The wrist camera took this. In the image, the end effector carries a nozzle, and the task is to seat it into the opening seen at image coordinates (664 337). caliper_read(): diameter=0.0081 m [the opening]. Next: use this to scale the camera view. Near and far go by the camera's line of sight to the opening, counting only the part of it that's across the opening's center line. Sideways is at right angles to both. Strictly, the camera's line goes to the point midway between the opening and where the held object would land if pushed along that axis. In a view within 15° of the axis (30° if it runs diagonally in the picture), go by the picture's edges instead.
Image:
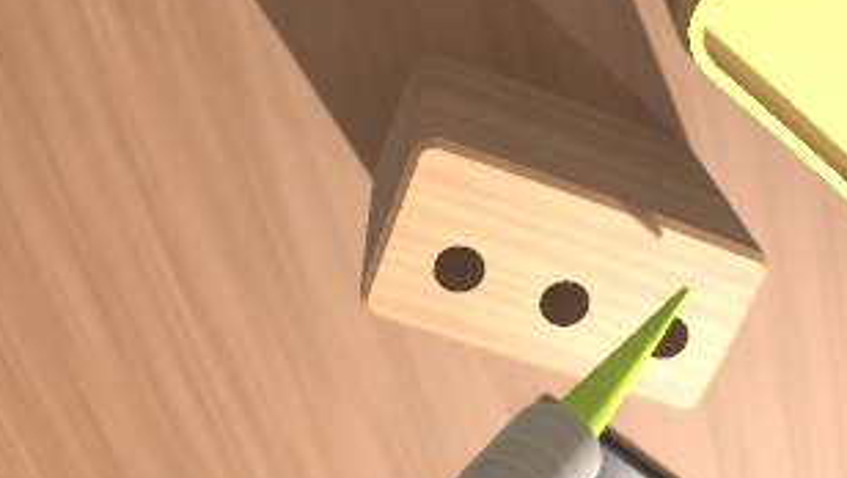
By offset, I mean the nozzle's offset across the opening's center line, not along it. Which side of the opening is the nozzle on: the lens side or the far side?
the lens side
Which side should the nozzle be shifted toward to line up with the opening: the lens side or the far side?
the far side
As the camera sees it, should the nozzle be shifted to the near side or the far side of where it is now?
the far side
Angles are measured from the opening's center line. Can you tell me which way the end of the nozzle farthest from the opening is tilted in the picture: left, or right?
Left
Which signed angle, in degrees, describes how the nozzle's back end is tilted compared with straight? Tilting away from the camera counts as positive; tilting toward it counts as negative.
-15°
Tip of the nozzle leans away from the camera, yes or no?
Yes
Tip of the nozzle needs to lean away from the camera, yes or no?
No
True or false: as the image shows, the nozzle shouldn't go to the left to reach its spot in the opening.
False
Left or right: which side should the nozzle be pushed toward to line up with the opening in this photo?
left
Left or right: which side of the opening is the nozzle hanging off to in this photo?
right
